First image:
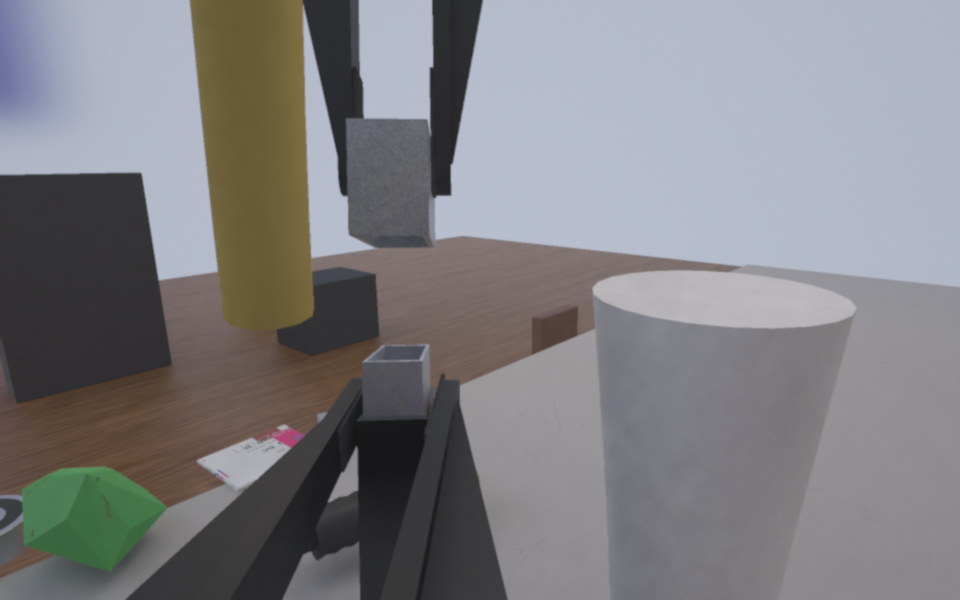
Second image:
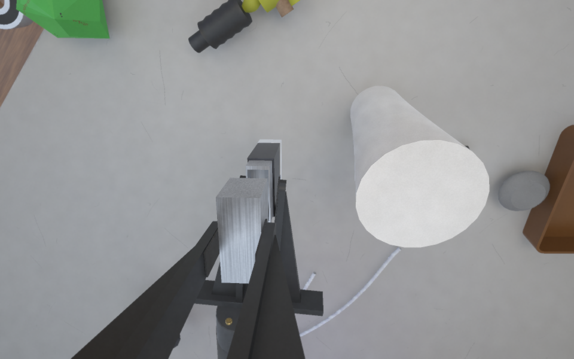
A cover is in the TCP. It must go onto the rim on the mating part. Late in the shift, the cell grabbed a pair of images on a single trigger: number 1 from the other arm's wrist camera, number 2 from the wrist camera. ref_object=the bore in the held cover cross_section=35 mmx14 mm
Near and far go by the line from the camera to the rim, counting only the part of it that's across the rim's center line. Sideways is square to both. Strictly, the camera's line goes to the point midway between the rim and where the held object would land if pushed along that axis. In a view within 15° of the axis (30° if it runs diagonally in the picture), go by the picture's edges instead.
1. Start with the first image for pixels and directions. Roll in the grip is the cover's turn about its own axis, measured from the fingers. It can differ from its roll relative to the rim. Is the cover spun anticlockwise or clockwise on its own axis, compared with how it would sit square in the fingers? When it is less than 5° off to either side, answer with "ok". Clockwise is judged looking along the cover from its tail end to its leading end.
ok

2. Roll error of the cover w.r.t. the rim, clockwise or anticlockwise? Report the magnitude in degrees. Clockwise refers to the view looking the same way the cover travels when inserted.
0°

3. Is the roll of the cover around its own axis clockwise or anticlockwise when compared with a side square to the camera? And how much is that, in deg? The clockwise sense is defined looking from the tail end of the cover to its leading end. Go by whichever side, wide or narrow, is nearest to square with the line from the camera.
Clockwise, 6°
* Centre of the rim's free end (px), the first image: [400, 352]
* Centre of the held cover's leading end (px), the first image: [398, 242]
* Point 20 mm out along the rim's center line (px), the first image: [398, 272]
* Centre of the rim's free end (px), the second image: [258, 195]
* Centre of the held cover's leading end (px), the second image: [250, 216]
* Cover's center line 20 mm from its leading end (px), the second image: [242, 236]
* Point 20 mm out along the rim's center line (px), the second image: [252, 210]
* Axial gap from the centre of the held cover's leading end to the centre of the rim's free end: 27 mm
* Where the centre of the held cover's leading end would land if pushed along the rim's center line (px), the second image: [258, 195]
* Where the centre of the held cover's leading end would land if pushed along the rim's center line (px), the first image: [400, 352]
